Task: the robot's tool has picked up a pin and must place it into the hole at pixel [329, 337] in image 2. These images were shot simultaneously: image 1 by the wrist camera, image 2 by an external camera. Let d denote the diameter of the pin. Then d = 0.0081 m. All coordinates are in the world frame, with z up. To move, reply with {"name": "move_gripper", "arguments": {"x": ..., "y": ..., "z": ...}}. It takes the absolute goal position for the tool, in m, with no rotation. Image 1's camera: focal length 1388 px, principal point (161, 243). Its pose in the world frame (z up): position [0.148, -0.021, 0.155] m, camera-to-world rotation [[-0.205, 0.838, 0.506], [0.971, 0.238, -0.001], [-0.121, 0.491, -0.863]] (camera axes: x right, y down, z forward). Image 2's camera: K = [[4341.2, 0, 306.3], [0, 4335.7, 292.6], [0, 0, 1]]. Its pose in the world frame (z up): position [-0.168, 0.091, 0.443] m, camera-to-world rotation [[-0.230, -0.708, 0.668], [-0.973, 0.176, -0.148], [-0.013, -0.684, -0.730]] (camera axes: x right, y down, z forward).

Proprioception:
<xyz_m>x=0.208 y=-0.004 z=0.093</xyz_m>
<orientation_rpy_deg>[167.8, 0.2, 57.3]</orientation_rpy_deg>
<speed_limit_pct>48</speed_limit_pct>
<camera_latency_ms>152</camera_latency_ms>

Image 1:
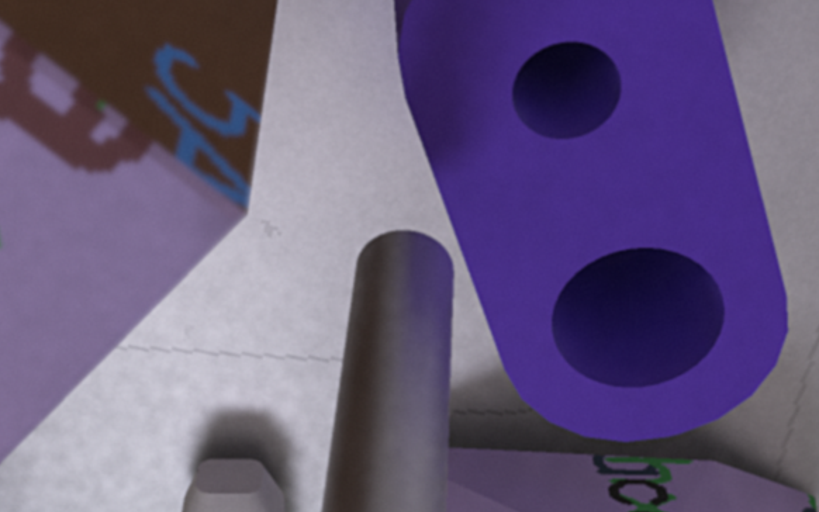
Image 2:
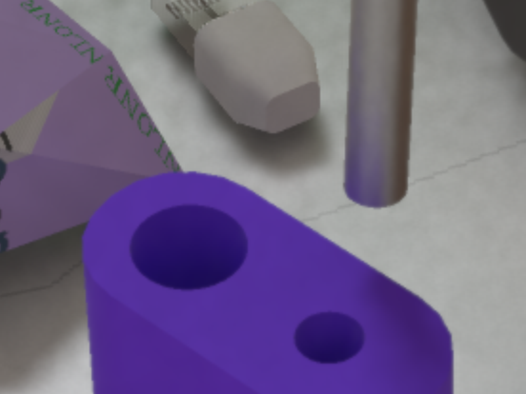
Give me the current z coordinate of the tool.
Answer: 0.093
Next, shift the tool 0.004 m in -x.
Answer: {"name": "move_gripper", "arguments": {"x": 0.204, "y": -0.004, "z": 0.093}}
